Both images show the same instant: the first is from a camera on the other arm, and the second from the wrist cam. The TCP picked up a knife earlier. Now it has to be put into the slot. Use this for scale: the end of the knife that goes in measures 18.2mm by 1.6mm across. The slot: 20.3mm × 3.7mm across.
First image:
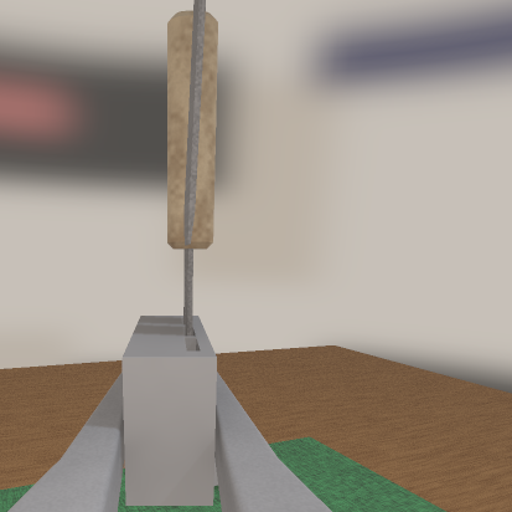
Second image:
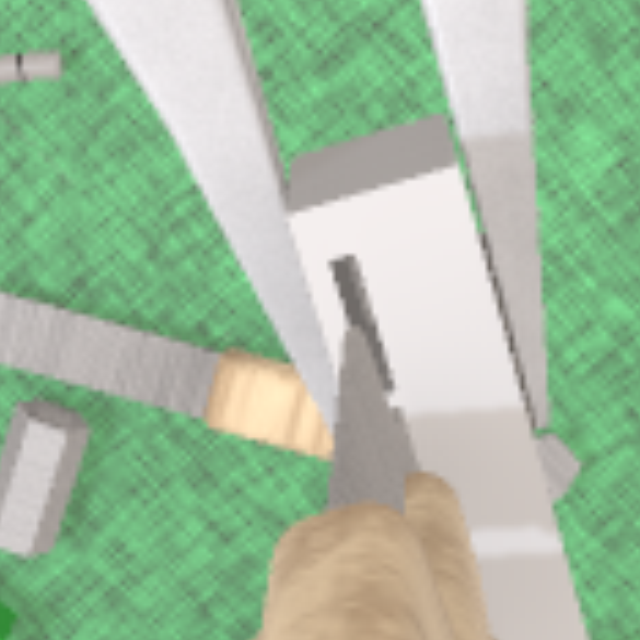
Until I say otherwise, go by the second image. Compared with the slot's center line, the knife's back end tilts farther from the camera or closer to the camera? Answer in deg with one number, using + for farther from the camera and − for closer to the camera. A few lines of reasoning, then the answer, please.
If it were straight, the knife would be seen about 17° from end-on
It's seen about 18° from end-on
Its back end leans 18 - 17 = 1° farther from the camera, so its tip points closer to the camera
Answer: 1
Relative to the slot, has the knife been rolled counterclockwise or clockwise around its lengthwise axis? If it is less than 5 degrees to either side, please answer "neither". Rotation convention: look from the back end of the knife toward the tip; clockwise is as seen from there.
neither
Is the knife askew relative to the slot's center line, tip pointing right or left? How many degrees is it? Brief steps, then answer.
Tip at [375, 374]
50 mm back along its center line: [367, 528]
If it were straight, that would be at [384, 514]
The difference has a component of 17.5 px left
At about 9.75 px/mm, that's 17.5 / 9.75 = 1.8 mm
Its back end leans asin(1.8 / 50) = 2° that way, so its tip points right
Answer: 2 degrees right
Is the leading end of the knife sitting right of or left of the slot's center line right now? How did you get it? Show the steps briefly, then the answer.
Tip at [375, 374], slot at [363, 326]
Gap along the axis ≈ 27.8 mm
Pushed straight in, it lands at [371, 317]
Its miss has a component of 9.4 px right
Scale that way ≈ 7.29 px/mm
Offset = 9.4 / 7.29 = 1.3 mm
Answer: right
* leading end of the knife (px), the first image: [187, 244]
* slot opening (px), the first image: [191, 343]
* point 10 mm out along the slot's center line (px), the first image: [192, 309]
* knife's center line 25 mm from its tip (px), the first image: [192, 145]
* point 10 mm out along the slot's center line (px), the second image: [364, 346]
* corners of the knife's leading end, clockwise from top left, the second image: [358, 334], [363, 332], [393, 414], [387, 416]
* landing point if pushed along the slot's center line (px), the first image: [186, 344]
